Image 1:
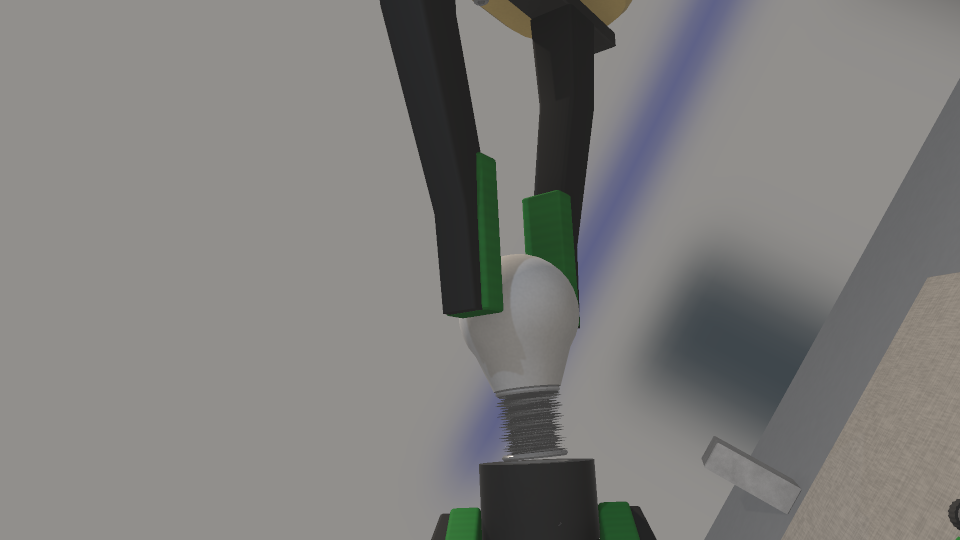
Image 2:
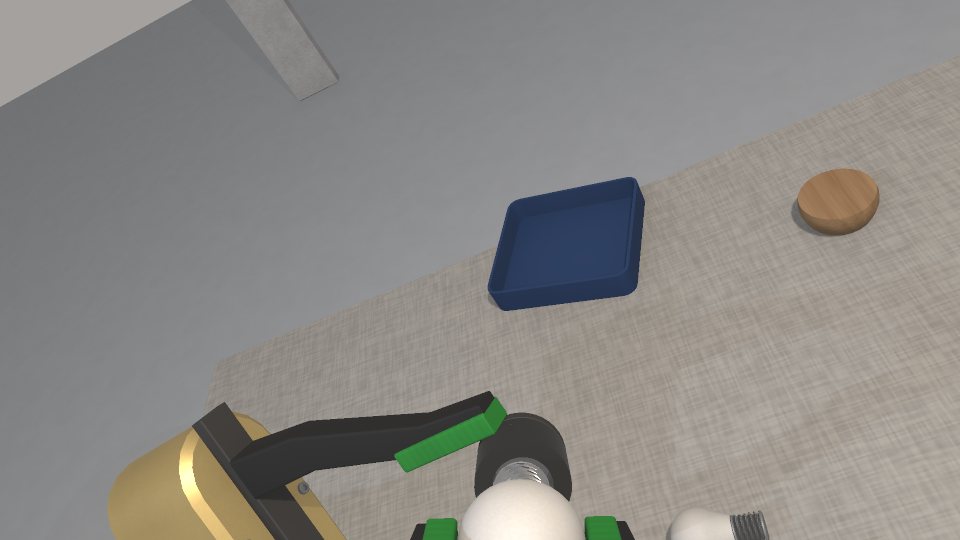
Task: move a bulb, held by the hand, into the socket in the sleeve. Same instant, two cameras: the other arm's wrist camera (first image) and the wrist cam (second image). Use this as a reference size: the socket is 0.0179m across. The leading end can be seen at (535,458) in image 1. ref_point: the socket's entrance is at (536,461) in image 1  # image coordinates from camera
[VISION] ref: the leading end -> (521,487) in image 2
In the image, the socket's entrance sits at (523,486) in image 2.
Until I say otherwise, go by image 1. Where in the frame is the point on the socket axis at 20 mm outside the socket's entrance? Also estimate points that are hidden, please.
(531,380)
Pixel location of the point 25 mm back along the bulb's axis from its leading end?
(523,357)
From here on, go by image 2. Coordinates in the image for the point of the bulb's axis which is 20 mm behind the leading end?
(521,517)
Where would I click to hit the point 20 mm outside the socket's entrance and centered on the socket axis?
(524,519)
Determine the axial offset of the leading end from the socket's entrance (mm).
1
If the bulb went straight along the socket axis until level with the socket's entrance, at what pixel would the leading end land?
(521,486)
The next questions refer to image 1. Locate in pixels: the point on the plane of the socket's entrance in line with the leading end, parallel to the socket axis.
(535,461)
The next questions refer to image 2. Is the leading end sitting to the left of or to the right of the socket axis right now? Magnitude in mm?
0 mm
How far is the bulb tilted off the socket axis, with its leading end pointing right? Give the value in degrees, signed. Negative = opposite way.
1
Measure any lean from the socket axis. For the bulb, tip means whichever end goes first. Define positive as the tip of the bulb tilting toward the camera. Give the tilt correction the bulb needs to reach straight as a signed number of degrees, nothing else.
3
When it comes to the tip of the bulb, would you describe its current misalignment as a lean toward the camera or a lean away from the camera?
Away
